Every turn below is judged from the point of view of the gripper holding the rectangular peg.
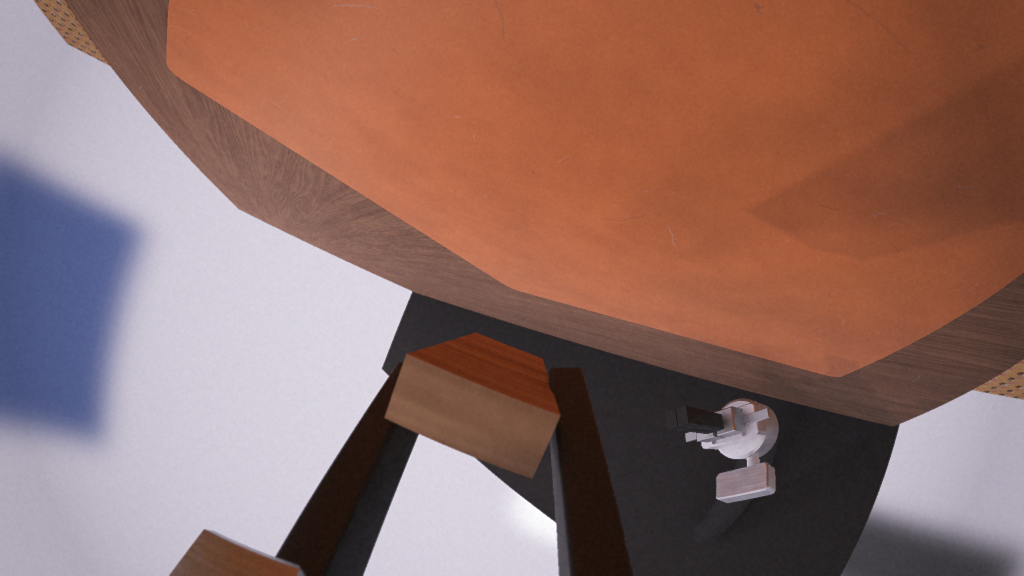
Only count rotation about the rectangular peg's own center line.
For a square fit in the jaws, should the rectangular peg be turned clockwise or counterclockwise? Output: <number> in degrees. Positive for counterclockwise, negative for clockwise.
20

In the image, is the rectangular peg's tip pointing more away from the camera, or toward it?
away

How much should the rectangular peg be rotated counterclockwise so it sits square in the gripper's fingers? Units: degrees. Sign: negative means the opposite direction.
20
